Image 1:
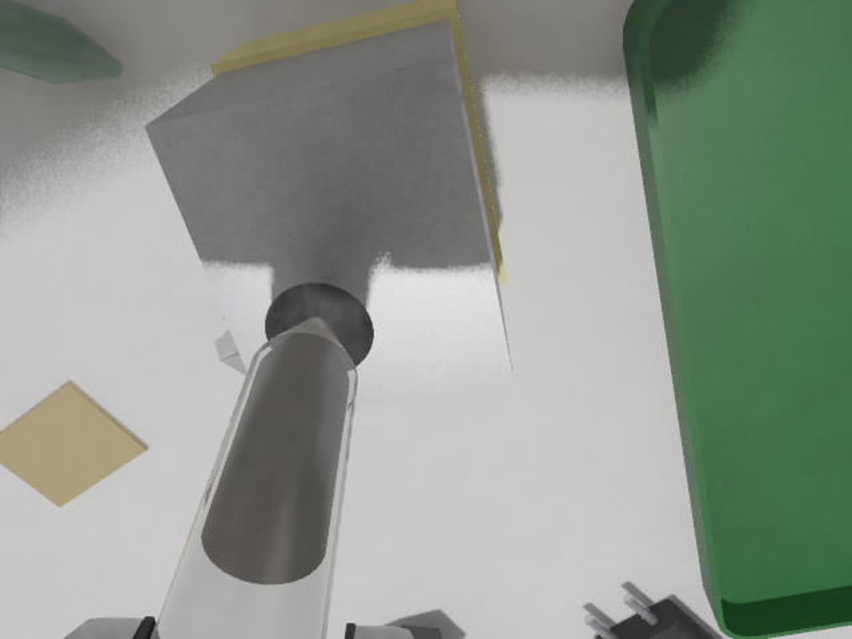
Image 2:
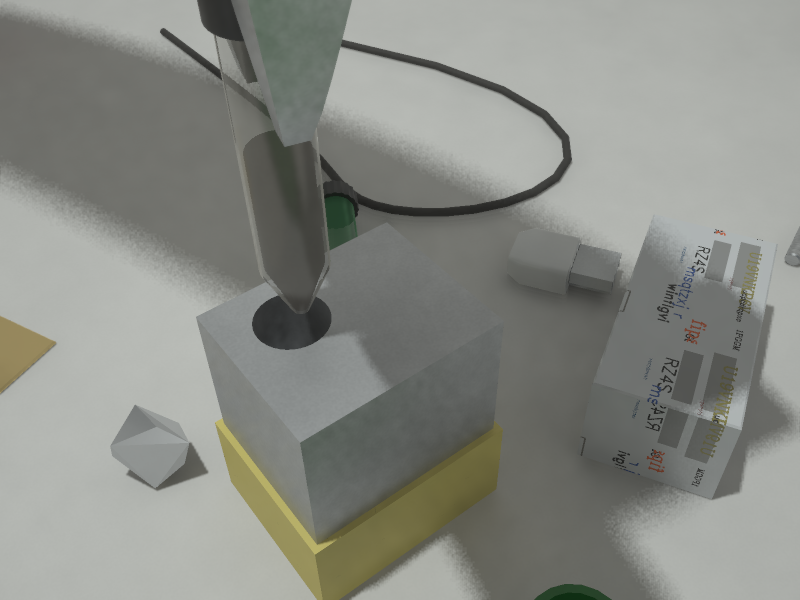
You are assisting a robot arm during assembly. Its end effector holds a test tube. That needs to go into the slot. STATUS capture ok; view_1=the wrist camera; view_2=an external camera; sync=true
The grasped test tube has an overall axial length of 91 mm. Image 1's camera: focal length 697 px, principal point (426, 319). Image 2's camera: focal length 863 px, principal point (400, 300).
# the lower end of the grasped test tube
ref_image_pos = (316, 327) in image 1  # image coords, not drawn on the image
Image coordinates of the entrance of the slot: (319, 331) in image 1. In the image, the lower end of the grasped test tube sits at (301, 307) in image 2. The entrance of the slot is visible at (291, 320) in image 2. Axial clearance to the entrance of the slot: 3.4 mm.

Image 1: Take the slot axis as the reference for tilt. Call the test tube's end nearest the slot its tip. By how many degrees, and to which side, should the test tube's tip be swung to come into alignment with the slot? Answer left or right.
2 degrees, right
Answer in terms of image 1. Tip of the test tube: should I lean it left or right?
Right.
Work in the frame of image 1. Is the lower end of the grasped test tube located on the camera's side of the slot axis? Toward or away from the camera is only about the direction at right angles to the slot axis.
Yes
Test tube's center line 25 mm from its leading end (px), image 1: (295, 413)
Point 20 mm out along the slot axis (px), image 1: (300, 394)
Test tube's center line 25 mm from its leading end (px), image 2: (290, 236)
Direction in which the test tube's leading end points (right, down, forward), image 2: [0.02, 0.69, 0.73]
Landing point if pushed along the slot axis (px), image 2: (302, 317)
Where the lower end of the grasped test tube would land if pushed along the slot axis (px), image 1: (318, 318)
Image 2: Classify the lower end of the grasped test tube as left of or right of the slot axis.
Right
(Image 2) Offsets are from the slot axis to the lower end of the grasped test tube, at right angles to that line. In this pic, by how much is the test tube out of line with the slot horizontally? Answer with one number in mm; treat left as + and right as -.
-2.8 mm
